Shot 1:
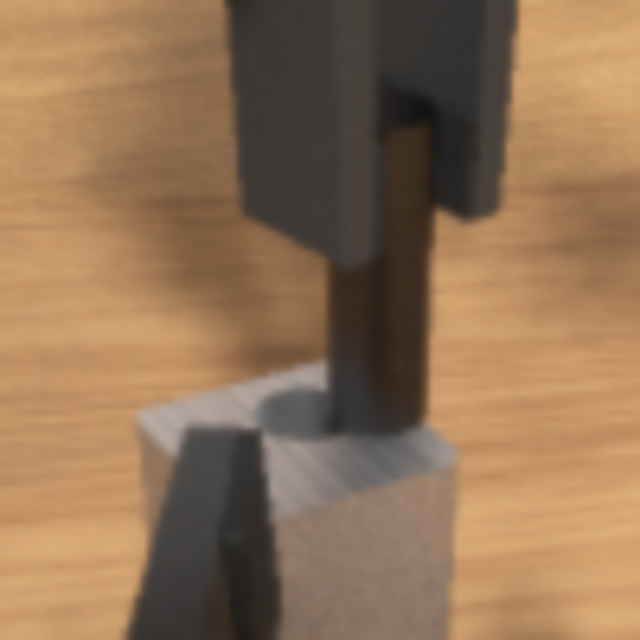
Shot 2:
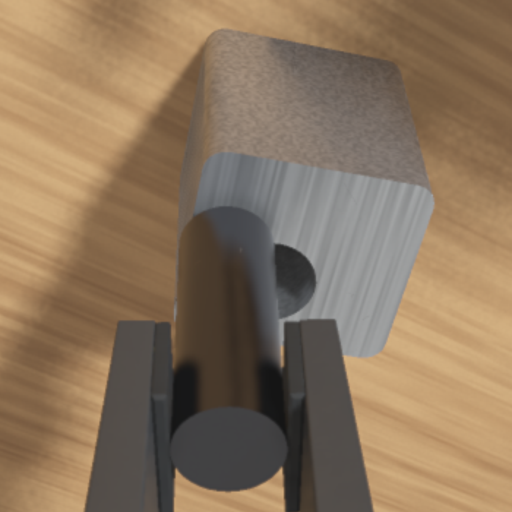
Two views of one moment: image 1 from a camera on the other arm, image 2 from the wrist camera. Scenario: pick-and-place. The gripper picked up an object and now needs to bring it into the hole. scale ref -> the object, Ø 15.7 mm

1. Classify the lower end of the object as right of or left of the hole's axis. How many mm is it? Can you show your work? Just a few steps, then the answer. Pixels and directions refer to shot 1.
Tip at (377, 410), hole at (305, 413)
Gap along the axis ≈ 1.7 mm
Pushed straight in, it lands at (376, 419)
Its miss has a component of 70.9 px right
Scale that way ≈ 6.5 px/mm
Offset = 70.9 / 6.5 = 10.9 mm
Final answer: 10.9 mm right

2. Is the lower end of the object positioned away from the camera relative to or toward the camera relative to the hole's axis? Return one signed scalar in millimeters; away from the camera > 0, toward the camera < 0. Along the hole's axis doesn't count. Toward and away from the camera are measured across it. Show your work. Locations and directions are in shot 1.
Shot 1: tip at (377, 410), hole at (305, 413)
Shot 2: tip at (226, 247), hole at (269, 282)
Let g be the gap along the axis, d the offset away from shot 1's camera, and s the offset to the right in shot 1
s ≈ 10.9 mm
In shot 1 it looks 0.5 mm out along the axis: 0.86 g + 0.52 d - 0.01 s = 0.5
In shot 2 it looks -6.7 mm across the axis (right is positive): -0.71 d - 0.71 s = -6.7
Solving: g = 1.6 mm, d = -1.5 mm
Final answer: -1.5
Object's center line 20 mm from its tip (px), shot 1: (378, 294)
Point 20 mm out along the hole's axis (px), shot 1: (304, 298)
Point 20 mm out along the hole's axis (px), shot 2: (273, 356)
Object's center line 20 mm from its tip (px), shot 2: (227, 320)
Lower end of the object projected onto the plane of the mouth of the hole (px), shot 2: (226, 241)

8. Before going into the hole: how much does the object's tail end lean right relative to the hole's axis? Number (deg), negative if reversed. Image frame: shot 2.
0
